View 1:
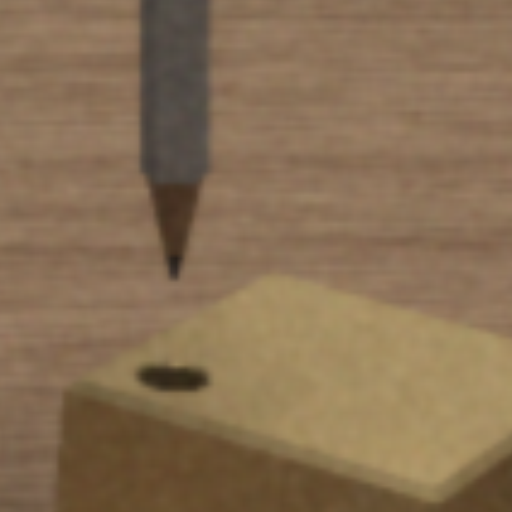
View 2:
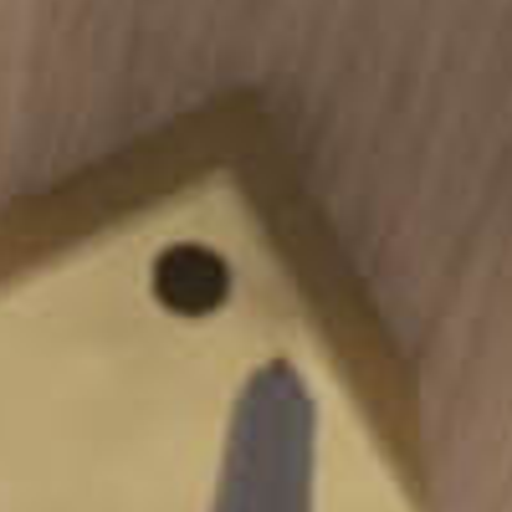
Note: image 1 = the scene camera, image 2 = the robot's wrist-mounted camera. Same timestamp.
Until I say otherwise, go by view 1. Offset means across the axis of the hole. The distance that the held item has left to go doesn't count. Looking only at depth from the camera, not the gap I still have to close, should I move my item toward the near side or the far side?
Toward the near side.
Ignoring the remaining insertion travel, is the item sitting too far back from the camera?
Yes.
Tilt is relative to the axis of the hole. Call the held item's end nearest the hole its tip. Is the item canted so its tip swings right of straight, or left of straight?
Right
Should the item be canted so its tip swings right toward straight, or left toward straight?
Left
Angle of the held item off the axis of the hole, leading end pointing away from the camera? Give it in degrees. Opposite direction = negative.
2
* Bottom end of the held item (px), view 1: (174, 279)
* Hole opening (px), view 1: (173, 376)
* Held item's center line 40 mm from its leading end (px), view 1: (175, 38)
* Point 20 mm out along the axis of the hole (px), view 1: (182, 254)
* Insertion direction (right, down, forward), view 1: [-0.09, 0.96, 0.28]
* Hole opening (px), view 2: (191, 281)
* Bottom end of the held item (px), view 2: (280, 356)
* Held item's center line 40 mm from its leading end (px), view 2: (266, 473)
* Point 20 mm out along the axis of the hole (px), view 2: (176, 336)
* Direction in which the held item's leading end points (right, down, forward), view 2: [-0.02, -0.33, 0.94]
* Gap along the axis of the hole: 10.3 mm
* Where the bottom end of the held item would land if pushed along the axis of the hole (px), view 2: (284, 328)
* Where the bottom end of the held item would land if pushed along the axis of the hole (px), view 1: (169, 340)
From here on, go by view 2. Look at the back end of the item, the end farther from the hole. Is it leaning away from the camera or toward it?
Toward it
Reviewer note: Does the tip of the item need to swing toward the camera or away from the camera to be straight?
The tip needs to swing 4° toward the camera.
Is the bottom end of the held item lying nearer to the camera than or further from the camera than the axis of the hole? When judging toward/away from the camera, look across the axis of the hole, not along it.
Further
